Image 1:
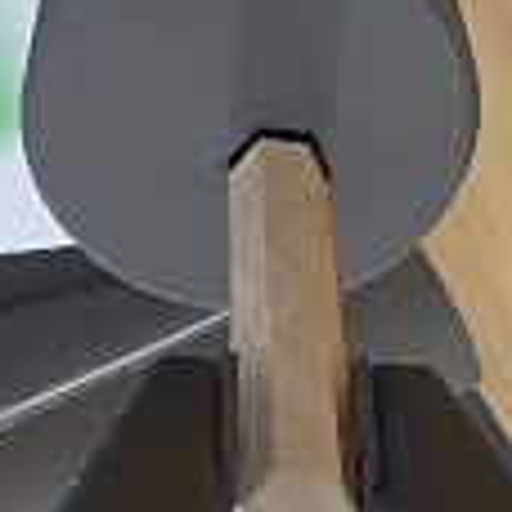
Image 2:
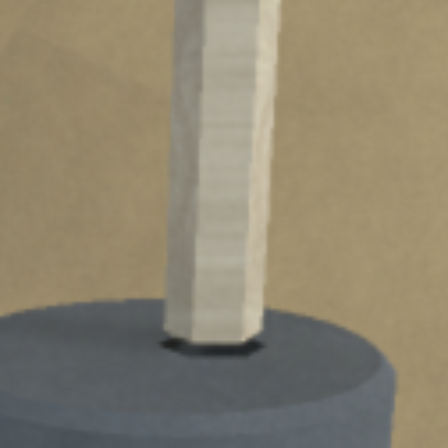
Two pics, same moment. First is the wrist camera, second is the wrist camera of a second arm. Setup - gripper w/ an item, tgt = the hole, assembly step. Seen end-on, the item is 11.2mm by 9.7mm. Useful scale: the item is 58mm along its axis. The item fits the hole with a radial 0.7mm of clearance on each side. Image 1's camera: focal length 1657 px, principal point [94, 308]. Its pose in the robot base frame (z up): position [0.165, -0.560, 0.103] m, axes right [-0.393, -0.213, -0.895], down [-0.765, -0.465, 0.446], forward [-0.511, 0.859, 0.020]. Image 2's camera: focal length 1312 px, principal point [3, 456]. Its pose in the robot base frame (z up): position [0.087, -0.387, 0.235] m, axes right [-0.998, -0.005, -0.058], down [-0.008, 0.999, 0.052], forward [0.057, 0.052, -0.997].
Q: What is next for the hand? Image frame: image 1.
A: It's lined up and straight, so push it straight in.
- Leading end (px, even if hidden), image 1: [277, 175]
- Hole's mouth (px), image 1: [278, 170]
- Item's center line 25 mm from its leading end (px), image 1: [285, 298]
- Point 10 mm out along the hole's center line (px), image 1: [281, 215]
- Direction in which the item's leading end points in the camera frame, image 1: [0.06, -0.57, 0.82]
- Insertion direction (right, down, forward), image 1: [0.06, -0.58, 0.82]
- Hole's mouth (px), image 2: [212, 344]
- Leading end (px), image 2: [212, 334]
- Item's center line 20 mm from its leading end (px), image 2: [220, 159]
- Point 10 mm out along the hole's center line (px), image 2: [216, 259]
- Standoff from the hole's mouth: 1.3 mm
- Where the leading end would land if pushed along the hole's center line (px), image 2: [212, 345]
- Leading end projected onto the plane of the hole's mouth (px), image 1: [277, 170]
